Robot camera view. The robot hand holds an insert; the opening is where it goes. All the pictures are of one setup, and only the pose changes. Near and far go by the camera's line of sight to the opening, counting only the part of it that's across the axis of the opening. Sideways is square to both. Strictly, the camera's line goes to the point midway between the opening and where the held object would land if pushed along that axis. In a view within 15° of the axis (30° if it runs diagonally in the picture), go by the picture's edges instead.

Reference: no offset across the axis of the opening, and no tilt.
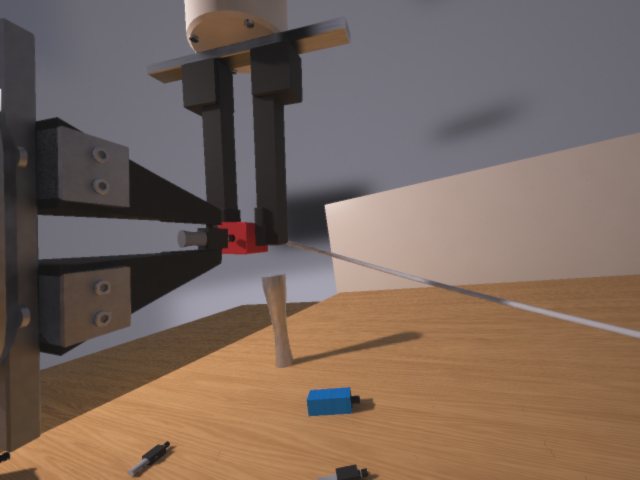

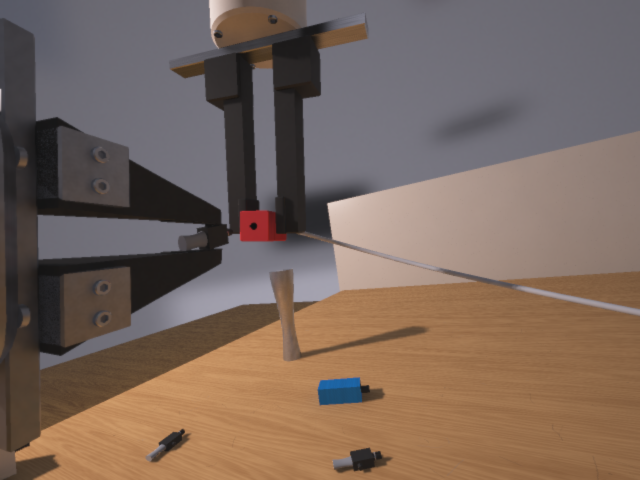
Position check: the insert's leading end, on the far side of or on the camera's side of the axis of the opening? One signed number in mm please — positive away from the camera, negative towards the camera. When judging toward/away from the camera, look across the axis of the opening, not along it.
8.2
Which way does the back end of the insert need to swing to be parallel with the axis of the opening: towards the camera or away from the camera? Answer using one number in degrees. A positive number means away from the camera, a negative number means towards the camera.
0.6
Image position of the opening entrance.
(253, 226)
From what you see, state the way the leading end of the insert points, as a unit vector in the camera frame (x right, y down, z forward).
[0.29, -0.19, 0.94]

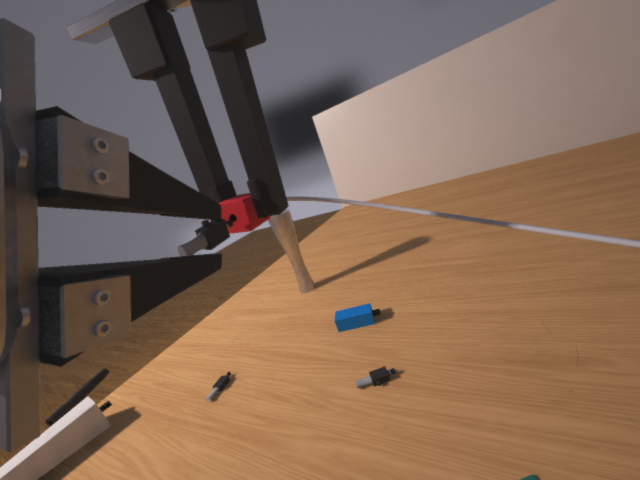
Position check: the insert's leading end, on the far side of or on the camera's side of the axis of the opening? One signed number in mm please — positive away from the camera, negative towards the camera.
1.5
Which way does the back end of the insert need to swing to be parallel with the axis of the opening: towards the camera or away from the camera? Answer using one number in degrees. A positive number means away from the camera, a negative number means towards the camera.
-6.7
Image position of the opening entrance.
(233, 217)
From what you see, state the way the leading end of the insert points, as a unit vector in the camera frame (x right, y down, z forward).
[0.35, -0.44, 0.83]

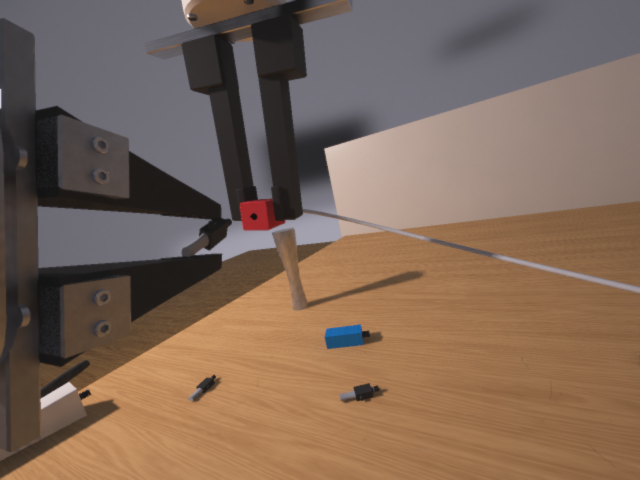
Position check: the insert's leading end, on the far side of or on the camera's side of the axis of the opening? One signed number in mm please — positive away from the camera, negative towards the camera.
1.3
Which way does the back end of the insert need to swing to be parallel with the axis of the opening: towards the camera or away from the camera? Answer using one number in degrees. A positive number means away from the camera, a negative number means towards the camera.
-3.8
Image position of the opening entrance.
(254, 216)
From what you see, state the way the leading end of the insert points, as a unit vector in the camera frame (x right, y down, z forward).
[0.28, -0.48, 0.83]
